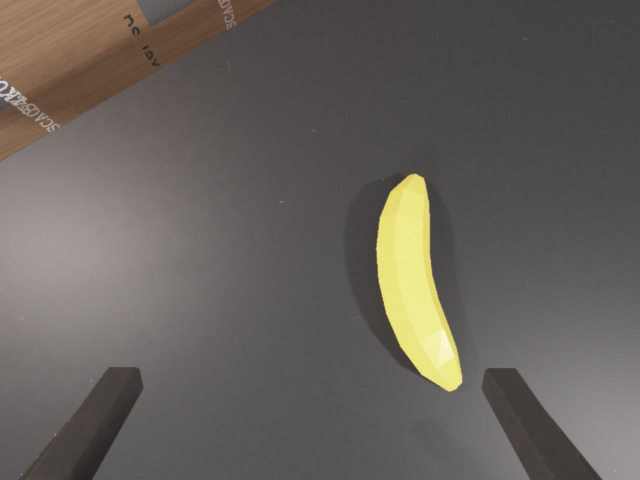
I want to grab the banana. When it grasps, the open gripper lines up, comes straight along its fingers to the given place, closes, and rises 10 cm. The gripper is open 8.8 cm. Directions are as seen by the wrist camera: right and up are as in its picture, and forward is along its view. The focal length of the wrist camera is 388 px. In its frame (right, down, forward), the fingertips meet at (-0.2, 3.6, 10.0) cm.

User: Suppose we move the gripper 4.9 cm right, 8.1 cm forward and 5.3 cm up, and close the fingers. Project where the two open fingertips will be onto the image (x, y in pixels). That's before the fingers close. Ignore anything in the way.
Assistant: (327, 201) and (514, 203)

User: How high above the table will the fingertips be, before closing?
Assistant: 4.0 cm

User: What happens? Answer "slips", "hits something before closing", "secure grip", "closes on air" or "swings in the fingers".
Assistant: closes on air

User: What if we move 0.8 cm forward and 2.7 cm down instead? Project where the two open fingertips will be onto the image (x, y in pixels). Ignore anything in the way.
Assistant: (155, 465) and (470, 464)

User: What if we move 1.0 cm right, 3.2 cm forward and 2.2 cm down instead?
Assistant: (214, 408) and (471, 408)
